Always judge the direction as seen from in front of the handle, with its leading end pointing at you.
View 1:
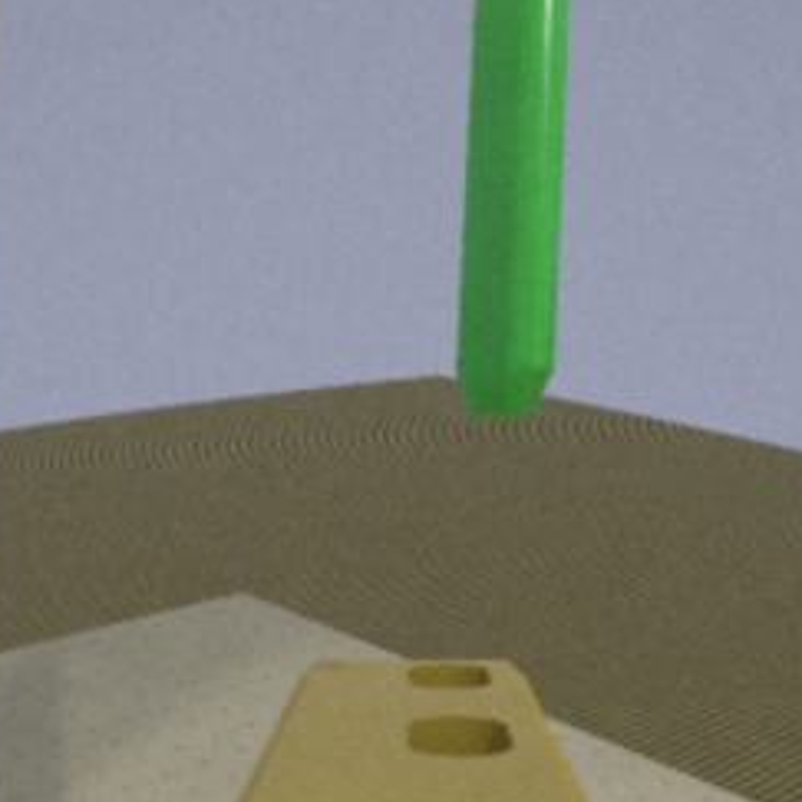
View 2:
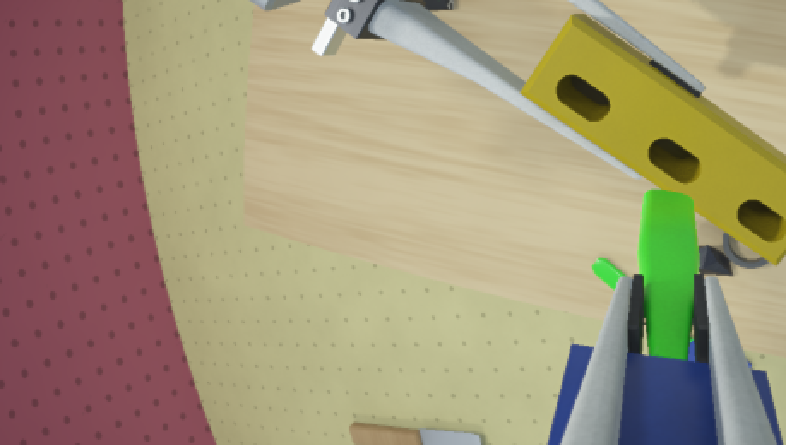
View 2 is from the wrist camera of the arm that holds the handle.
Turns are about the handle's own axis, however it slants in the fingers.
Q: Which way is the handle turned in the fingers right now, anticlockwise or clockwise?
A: Anticlockwise
